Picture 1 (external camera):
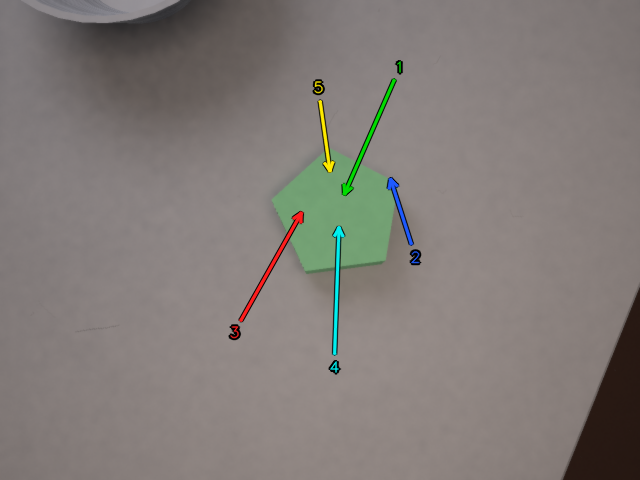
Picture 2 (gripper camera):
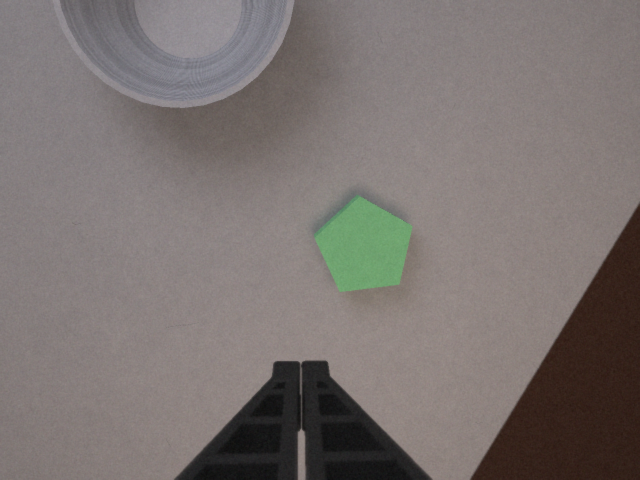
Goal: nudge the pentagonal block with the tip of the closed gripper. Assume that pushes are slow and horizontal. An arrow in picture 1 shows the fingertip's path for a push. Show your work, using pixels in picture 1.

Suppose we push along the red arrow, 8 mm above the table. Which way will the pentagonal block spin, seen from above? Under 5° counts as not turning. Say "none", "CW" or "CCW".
Center of mass: (337, 215)
Path: (240, 320) to (301, 213)
Looking along the push, its line passes 16 mm left of the center of mass.
Pushing on the left turns it clockwise.
Answer: CW
